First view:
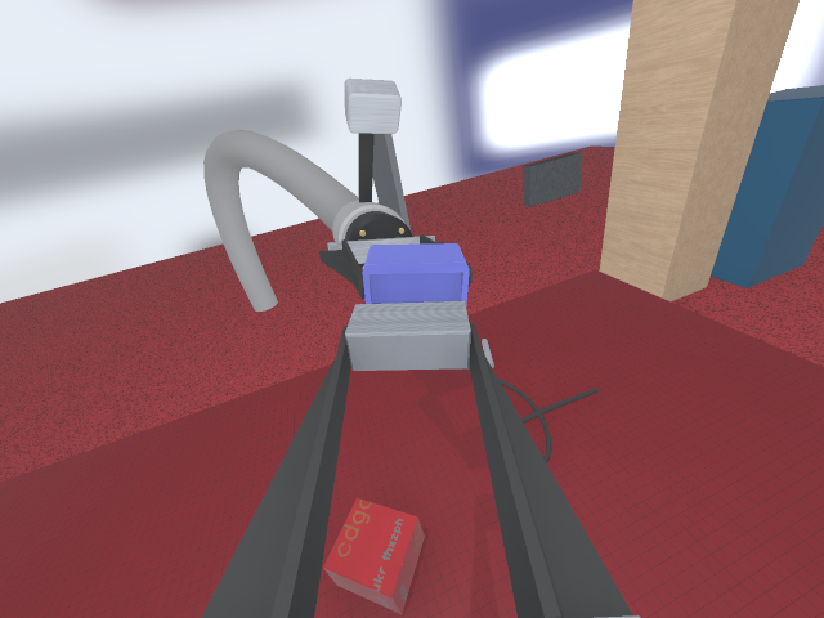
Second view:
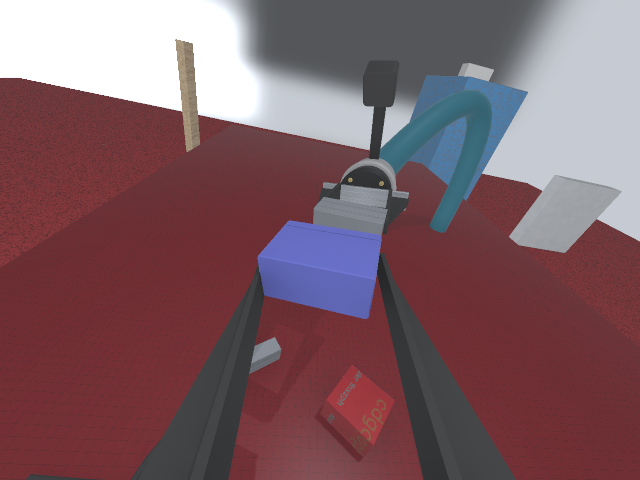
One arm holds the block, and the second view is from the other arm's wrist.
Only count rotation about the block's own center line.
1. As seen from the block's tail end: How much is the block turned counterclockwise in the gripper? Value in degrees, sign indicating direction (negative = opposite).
2
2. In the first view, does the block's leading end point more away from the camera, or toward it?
Away
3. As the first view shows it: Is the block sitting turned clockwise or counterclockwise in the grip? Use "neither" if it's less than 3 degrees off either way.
neither
